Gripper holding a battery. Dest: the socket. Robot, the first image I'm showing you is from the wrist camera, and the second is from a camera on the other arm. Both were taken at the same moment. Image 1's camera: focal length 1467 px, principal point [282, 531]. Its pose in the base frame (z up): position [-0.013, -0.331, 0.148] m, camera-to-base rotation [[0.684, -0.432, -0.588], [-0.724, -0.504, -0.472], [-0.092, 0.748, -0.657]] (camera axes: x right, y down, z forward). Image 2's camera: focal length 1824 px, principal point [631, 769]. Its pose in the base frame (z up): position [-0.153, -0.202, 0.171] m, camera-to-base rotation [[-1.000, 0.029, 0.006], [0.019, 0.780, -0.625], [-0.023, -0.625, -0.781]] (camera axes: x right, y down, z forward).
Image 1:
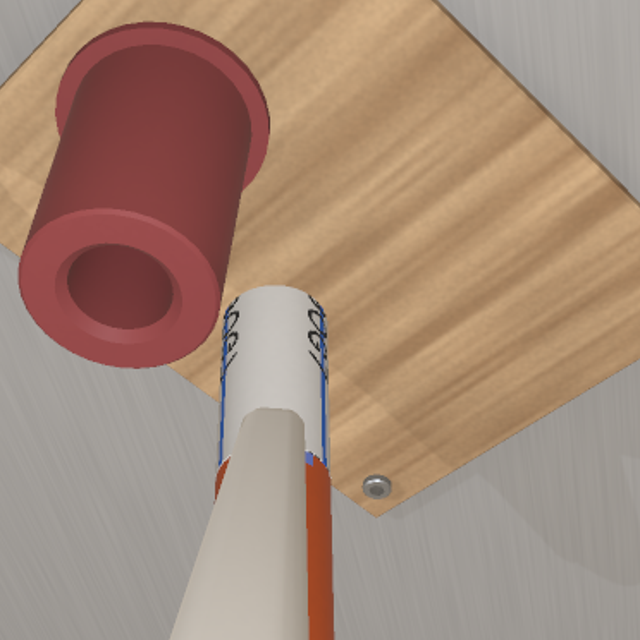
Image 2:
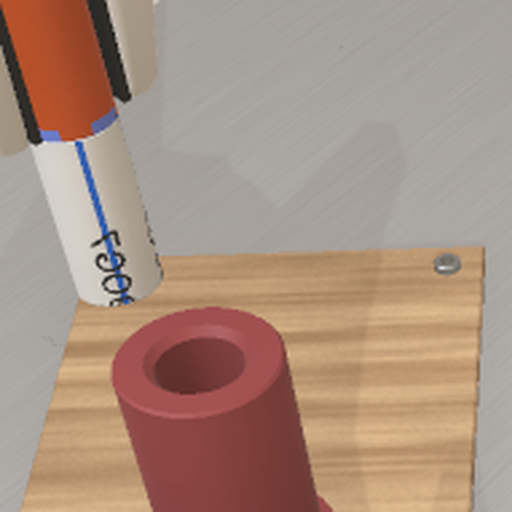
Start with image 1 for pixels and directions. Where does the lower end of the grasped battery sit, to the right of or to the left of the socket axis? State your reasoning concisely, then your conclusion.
Tip at [275, 322], socket at [118, 295]
Gap along the axis ≈ 1.9 mm
Pushed straight in, it lands at [276, 309]
Its miss has a component of 158.2 px right
Scale that way ≈ 9.91 px/mm
Offset = 158.2 / 9.91 = 16.0 mm
=> right
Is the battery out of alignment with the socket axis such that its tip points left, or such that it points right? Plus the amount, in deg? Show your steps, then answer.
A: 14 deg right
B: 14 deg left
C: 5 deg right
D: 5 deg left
Tip at [275, 322]
10 mm back along its center line: [274, 393]
If it were straight, that would be at [265, 390]
The difference has a component of 9.6 px right
At about 10.42 px/mm, that's 9.6 / 10.42 = 0.9 mm
Its rear end leans asin(0.9 / 10) = 5° that way, so its tip points left
=> D
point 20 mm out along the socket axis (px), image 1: [82, 433]
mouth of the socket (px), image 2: [197, 358]
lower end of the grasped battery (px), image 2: [121, 285]
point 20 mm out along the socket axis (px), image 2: [160, 214]
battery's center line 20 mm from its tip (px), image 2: [75, 132]
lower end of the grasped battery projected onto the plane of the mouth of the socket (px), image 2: [125, 298]
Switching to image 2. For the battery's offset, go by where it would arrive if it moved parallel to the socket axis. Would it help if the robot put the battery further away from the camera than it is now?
No
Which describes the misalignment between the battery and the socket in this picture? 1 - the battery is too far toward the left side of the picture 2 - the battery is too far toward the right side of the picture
1
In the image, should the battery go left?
No
